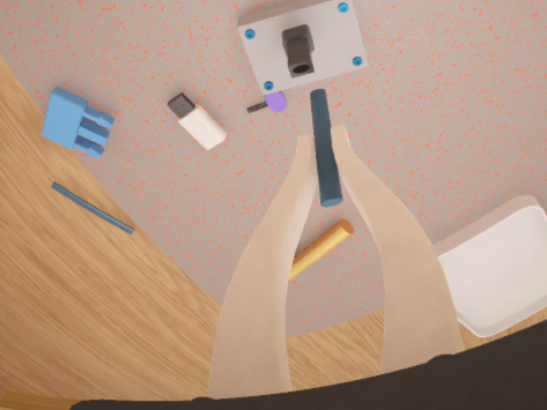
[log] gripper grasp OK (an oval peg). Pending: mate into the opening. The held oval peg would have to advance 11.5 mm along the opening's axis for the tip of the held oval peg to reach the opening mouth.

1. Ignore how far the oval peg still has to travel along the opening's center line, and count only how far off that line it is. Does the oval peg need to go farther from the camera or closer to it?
Closer to the camera, by 6.5 mm.

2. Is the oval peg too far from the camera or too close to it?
Too far from the camera, by 6.5 mm.

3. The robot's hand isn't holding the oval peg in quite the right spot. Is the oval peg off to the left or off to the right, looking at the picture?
It's off to the right.

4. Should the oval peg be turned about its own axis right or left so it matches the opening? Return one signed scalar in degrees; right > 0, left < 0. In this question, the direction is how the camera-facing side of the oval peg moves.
1

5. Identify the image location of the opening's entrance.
[301, 69]

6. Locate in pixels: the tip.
[317, 92]

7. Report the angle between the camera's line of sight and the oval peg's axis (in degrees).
31

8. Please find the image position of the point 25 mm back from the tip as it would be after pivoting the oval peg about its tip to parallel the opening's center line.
[323, 124]

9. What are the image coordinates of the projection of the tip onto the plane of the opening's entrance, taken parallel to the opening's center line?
[315, 79]

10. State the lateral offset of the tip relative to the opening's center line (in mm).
8.8
